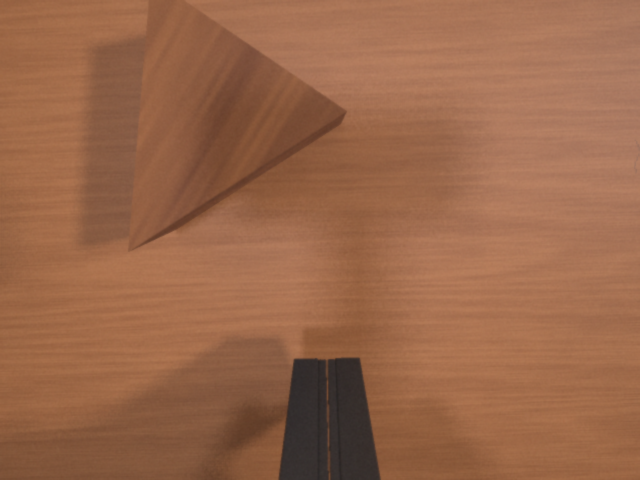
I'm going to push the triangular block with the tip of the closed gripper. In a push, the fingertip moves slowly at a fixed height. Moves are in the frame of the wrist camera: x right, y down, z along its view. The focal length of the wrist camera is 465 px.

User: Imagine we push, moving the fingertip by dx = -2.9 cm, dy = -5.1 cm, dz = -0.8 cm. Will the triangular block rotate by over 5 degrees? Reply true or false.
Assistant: true

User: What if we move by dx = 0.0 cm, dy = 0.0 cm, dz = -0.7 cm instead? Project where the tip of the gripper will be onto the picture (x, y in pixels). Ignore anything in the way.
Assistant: (328, 403)

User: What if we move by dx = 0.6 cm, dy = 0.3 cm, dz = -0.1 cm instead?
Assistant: (354, 407)
